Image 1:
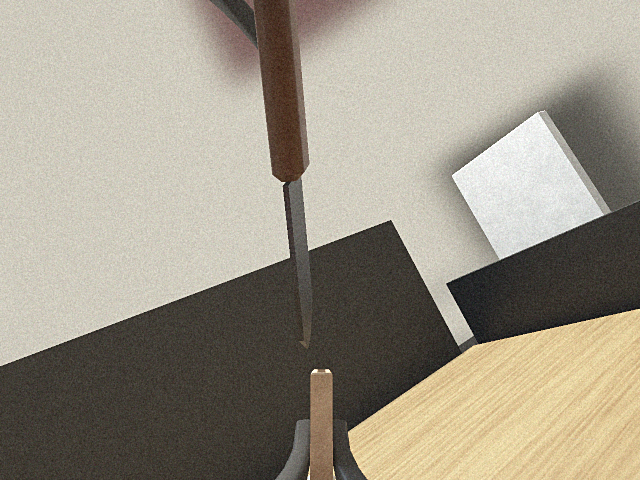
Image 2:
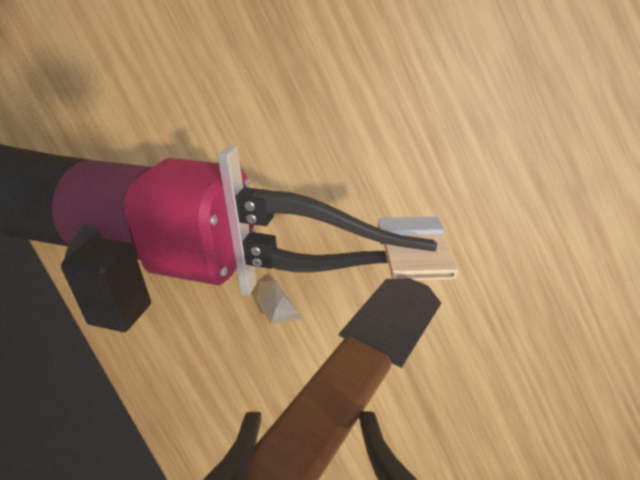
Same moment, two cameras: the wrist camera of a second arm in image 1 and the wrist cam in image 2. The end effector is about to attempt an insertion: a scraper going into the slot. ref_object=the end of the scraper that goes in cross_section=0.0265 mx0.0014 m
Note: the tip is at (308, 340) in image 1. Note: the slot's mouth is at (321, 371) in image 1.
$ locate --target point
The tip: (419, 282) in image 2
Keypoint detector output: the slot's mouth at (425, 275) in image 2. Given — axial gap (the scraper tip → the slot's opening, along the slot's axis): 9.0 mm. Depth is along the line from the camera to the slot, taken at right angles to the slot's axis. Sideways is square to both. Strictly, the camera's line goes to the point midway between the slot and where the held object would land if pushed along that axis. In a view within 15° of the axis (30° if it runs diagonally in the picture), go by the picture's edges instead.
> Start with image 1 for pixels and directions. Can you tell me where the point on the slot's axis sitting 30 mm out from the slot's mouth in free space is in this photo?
(321, 274)
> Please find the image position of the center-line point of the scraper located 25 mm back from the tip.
(301, 262)
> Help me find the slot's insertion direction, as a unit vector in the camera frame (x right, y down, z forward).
[0.00, 0.96, -0.29]
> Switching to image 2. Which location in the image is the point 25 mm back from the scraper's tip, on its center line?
(396, 312)
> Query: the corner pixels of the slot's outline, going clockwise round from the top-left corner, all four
(396, 274), (454, 273), (453, 277), (396, 278)
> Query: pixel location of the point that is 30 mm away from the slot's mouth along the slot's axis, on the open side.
(440, 322)
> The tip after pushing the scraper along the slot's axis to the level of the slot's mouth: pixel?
(415, 270)
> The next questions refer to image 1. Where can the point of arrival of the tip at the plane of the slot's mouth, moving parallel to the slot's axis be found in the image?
(308, 371)
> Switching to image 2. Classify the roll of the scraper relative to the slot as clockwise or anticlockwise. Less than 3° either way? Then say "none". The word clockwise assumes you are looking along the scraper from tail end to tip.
clockwise
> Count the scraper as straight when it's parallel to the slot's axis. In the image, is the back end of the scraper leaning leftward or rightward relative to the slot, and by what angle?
Leftward, 30°
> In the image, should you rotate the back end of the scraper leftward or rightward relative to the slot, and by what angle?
Rightward, 30°
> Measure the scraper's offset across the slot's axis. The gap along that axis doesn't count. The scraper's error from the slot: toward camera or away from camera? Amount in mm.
Toward camera, 5.3 mm.
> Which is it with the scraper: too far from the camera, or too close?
Too close to the camera, 5.3 mm.
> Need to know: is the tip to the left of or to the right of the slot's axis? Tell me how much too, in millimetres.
3.5 mm left
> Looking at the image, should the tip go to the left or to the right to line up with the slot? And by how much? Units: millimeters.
3.5 mm right
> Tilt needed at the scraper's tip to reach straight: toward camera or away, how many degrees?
Toward, 17°
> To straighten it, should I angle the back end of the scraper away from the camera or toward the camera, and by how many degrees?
Away from the camera, 17 degrees
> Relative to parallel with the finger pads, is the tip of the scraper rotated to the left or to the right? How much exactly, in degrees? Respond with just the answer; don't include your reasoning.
34° right
